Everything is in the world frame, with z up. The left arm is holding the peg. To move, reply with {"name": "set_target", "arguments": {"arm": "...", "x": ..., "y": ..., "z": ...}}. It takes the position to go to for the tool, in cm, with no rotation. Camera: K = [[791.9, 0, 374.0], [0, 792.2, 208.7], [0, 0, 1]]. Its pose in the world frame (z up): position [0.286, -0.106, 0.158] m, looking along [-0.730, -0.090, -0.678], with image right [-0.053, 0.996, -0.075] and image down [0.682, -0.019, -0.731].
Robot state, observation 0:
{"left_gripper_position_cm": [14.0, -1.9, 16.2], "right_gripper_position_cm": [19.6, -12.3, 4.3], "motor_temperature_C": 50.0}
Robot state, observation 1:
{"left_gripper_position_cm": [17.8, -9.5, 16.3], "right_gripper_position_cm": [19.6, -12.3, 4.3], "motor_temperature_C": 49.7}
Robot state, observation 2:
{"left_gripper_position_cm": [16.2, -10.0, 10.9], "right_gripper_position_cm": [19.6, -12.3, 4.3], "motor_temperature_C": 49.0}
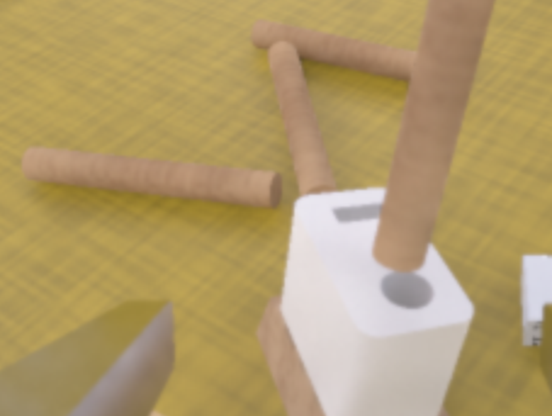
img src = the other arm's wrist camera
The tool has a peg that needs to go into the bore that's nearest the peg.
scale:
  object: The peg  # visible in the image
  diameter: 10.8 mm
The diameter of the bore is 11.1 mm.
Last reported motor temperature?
49.0 C

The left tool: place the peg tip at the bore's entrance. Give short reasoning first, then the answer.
Now at [16.2, -10.0, 10.9]
Move by [0.3, 0.1, -0.7]
x: 16.2 + 0.3 = 16.5
y: -10.0 + 0.1 = -9.9
z: 10.9 - 0.7 = 10.2
Answer: {"name": "set_target", "arguments": {"arm": "left", "x": 16.5, "y": -9.9, "z": 10.2}}

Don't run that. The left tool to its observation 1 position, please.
{"name": "set_target", "arguments": {"arm": "left", "x": 17.8, "y": -9.5, "z": 16.3}}
